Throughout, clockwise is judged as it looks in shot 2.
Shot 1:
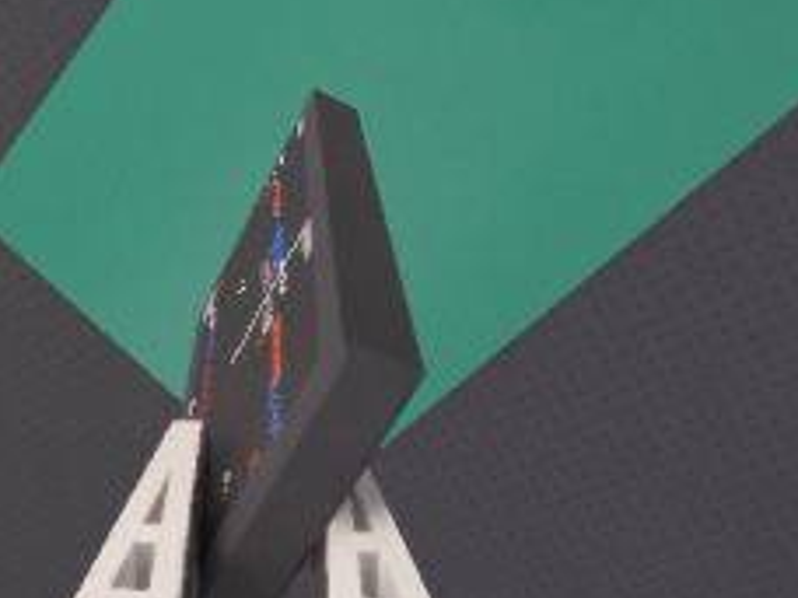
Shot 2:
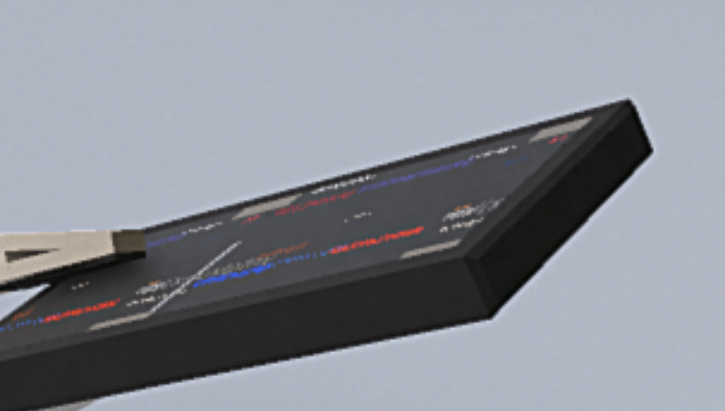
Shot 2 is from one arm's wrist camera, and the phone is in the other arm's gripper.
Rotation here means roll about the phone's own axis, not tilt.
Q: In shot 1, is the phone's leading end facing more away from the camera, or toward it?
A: Away
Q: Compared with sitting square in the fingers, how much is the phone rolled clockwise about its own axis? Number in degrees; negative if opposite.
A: -24
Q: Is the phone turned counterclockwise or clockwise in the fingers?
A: Counterclockwise
